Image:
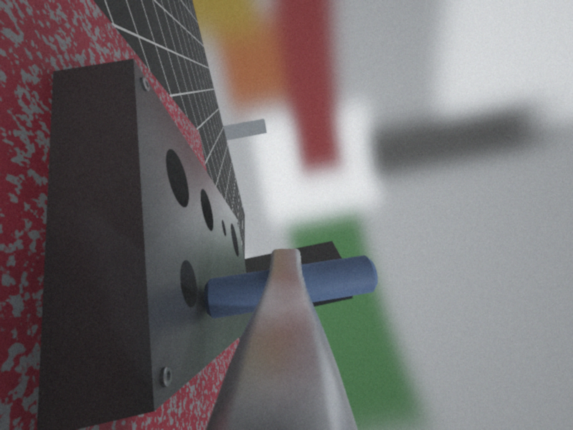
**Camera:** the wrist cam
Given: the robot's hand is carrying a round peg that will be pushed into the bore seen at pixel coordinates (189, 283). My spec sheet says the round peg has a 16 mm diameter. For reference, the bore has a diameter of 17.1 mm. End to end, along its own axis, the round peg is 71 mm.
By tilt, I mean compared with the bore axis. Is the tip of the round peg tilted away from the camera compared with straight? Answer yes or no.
no

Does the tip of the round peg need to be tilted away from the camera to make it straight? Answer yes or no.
yes

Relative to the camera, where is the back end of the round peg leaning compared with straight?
Away from the camera

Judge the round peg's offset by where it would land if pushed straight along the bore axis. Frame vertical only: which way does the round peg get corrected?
Toward the top

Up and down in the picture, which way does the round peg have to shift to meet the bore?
Up

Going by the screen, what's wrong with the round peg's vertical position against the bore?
It's low

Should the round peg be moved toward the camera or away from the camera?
toward the camera

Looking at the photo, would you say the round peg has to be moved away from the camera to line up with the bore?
No

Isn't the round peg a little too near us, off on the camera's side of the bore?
No

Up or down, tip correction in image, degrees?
Down 3°
